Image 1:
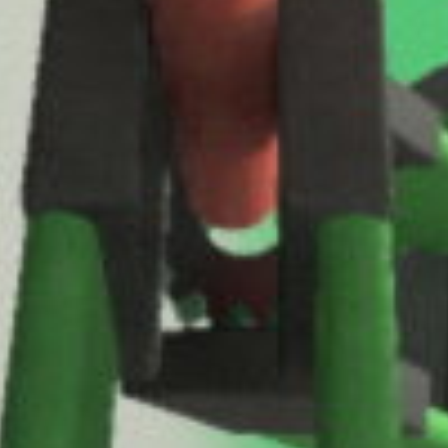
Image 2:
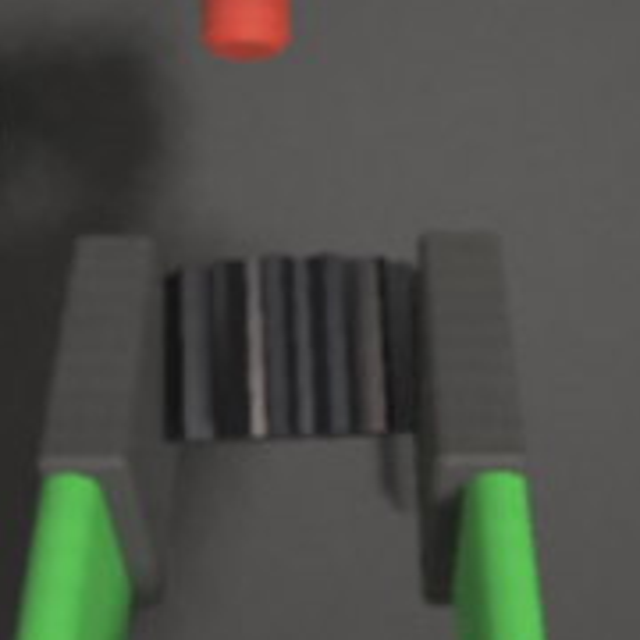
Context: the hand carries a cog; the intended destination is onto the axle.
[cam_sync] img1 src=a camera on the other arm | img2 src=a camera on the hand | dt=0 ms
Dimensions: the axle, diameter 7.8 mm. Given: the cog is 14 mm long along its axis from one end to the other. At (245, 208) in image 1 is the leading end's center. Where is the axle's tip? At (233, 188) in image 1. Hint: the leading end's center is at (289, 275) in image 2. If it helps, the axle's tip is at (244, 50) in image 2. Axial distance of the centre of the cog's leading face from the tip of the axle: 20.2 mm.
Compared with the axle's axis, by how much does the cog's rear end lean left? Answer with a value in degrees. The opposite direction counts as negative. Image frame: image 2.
-2

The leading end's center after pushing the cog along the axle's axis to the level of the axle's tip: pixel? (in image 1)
(239, 142)

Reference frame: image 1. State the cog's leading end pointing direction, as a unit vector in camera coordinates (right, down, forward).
[-0.04, -0.44, -0.90]

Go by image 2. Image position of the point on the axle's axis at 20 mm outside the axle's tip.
(243, 273)

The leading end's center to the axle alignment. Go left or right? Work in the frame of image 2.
left

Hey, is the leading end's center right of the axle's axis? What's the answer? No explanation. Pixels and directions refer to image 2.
yes

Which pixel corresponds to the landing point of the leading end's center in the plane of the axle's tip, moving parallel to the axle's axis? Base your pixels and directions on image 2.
(288, 49)

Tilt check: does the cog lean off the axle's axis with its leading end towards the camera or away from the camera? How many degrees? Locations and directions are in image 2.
1 degree away

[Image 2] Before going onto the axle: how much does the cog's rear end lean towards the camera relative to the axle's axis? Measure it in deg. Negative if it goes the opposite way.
1

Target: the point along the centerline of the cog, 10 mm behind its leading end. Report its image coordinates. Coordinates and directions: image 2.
(294, 393)

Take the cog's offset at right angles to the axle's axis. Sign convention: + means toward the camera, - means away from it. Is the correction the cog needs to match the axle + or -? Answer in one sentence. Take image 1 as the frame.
The correction is +.

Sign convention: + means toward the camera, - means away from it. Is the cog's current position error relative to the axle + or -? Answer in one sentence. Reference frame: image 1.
The error is -.
